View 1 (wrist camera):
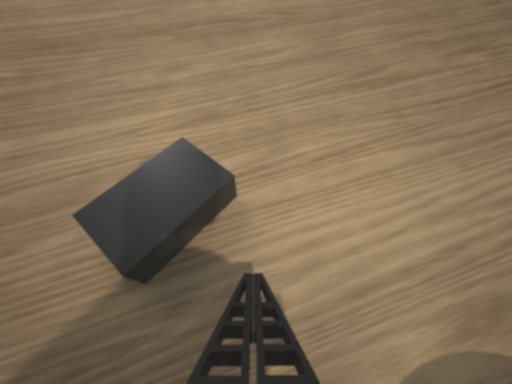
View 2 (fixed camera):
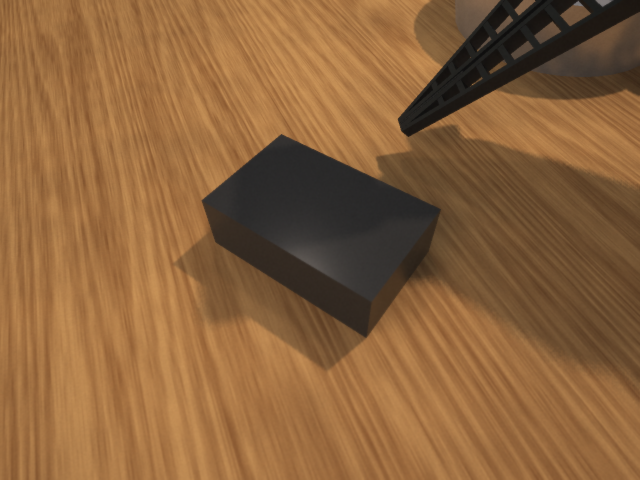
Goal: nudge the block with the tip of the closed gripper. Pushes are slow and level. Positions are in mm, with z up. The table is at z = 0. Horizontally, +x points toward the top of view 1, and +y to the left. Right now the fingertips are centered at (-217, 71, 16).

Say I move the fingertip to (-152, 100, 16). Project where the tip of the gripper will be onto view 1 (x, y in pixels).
(209, 173)

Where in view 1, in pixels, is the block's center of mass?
(165, 204)

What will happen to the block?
It slides, and turns counterclockwise by about 25° (seen from above).

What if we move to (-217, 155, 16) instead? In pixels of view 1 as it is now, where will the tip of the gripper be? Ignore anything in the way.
(86, 277)

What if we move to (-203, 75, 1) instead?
(246, 257)
